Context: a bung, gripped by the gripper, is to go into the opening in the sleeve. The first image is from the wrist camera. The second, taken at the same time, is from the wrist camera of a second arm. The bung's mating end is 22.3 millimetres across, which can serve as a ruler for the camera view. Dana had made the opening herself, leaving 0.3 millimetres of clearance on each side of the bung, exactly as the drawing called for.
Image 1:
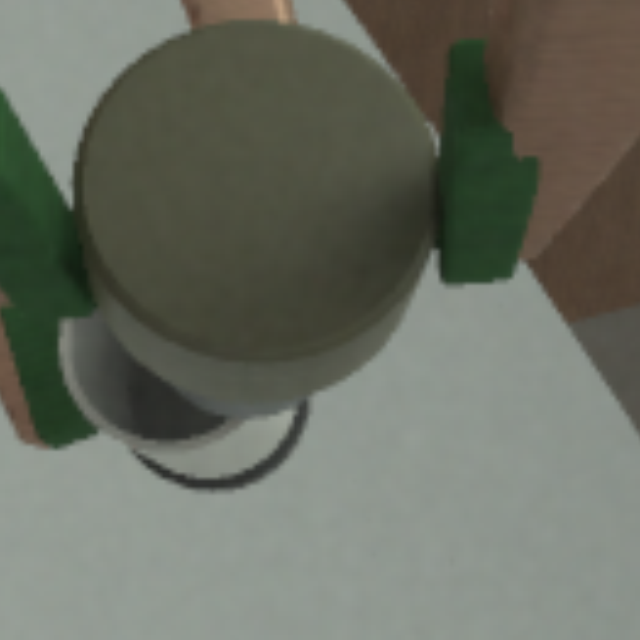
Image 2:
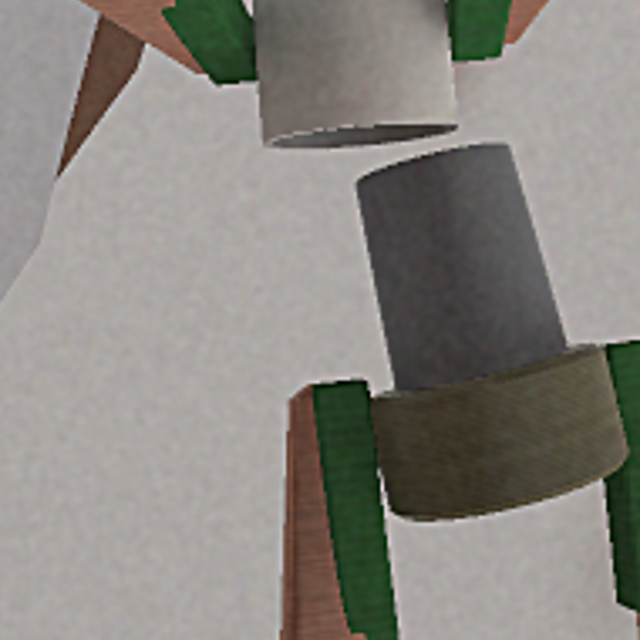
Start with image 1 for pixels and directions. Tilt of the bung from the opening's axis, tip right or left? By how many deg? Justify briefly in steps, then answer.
Tip at (246, 327)
30 mm back along its center line: (253, 233)
If it were straight, that would be at (218, 272)
The difference has a component of 34.8 px right
At about 10.96 px/mm, that's 34.8 / 10.96 = 3.2 mm
Its tail end leans asin(3.2 / 30) = 6° that way, so its tip points left
So: 6° left

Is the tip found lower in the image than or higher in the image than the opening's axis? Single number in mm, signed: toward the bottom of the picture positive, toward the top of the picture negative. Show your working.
Tip at (246, 327), opening at (168, 341)
Gap along the axis ≈ 4.4 mm
Pushed straight in, it lands at (249, 333)
Its miss has a component of 6.9 px toward the top of the picture
Scale that way ≈ 8.73 px/mm
Offset = 6.9 / 8.73 = 0.8 mm
So: -0.8

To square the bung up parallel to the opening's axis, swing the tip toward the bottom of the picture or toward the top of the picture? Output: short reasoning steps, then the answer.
Tip at (246, 327)
30 mm back along its center line: (253, 233)
If it were straight, that would be at (218, 272)
The difference has a component of 39.3 px toward the top of the picture
At about 10.74 px/mm, that's 39.3 / 10.74 = 3.7 mm
Its tail end leans asin(3.7 / 30) = 7° that way, so its tip points toward the bottom of the picture
So: up

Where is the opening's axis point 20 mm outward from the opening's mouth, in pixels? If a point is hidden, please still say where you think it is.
(141, 310)

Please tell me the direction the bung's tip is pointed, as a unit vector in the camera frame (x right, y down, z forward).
[-0.04, 0.30, 0.95]

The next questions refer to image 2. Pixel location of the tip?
(432, 166)

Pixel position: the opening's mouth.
(360, 137)

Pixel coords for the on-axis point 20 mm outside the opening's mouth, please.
(374, 292)

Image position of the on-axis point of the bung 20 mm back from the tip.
(469, 315)

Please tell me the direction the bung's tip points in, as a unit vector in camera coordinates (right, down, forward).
[-0.23, -0.94, 0.25]

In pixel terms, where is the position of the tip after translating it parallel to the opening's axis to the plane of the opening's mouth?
(429, 132)

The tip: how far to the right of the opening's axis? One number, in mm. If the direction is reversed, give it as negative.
9.0
